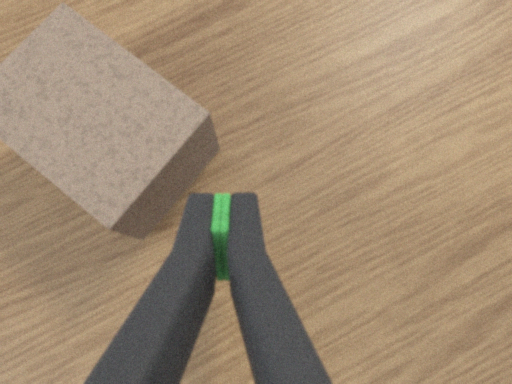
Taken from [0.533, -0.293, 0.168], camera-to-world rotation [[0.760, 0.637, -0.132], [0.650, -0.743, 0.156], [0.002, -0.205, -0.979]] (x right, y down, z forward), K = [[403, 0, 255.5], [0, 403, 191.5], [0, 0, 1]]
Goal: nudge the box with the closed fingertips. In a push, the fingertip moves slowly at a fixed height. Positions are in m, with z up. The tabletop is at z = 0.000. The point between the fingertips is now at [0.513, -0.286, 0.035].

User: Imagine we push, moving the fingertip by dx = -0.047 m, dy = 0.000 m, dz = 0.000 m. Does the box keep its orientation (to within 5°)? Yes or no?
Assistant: Yes
